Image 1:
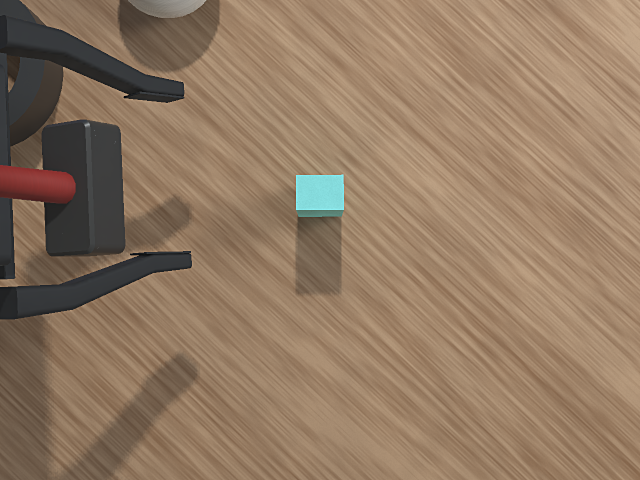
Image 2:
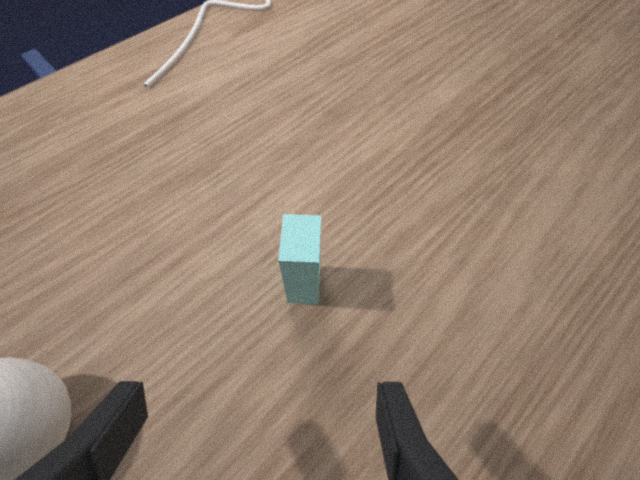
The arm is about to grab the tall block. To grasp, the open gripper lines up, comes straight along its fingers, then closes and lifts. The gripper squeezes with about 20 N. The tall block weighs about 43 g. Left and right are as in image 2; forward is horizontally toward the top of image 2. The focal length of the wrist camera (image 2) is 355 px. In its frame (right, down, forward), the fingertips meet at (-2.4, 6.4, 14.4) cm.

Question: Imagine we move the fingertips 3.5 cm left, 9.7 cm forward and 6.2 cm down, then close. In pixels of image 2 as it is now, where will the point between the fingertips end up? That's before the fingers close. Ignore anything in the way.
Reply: (234, 253)

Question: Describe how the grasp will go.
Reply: A finger hits the tall block on the way in.

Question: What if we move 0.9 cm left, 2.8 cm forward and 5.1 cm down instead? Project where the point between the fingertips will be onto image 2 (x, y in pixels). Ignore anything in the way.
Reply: (261, 354)

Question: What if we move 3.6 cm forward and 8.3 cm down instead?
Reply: (282, 350)

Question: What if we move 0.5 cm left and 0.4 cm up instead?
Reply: (246, 398)

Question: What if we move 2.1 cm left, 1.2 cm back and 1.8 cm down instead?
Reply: (215, 432)
